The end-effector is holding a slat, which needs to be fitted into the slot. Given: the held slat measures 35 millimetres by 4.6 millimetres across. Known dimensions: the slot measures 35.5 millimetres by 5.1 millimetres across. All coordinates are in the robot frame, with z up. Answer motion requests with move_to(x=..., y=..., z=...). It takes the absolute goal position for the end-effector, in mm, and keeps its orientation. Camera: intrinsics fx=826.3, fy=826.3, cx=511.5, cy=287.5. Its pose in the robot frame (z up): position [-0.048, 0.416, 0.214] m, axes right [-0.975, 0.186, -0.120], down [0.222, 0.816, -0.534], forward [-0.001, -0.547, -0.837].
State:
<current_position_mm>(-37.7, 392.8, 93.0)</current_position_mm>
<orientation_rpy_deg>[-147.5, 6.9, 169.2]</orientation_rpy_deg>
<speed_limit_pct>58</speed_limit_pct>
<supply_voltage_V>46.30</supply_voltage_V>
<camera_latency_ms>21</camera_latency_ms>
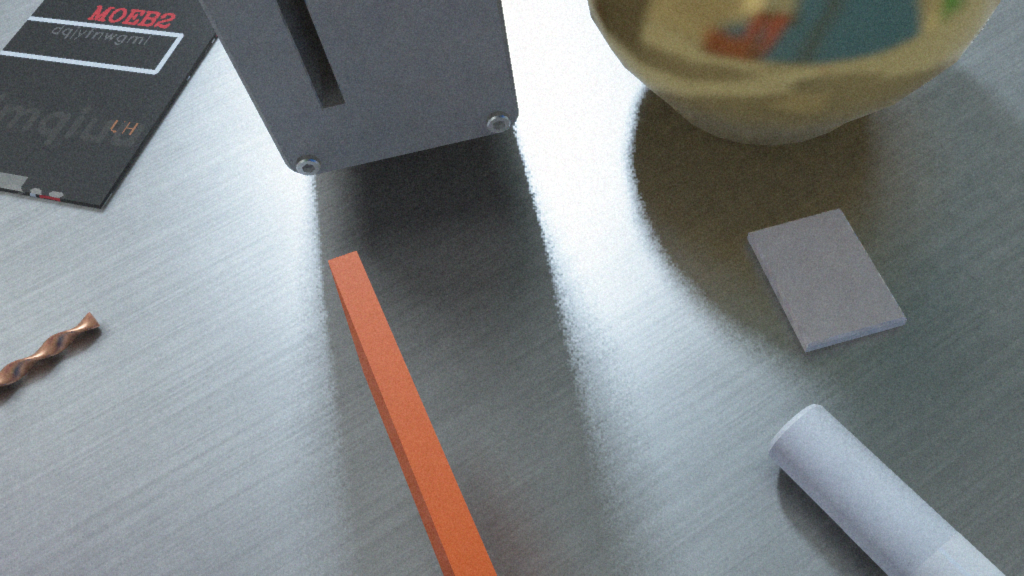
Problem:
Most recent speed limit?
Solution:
58%
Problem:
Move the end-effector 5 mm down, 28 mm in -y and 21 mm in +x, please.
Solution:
move_to(x=-16.7, y=364.8, z=88.0)
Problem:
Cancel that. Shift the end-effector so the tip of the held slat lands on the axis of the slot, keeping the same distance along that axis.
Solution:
move_to(x=-34.6, y=392.8, z=100.6)
